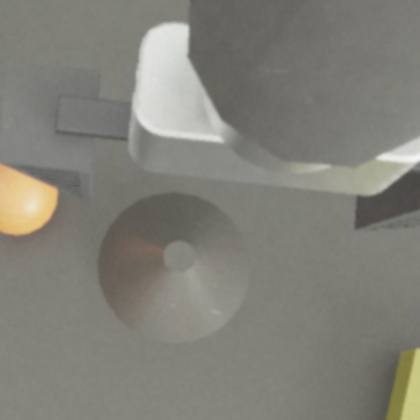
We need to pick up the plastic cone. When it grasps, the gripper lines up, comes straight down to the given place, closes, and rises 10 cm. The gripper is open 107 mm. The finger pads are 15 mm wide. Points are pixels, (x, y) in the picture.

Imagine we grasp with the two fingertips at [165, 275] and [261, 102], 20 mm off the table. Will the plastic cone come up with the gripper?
No.
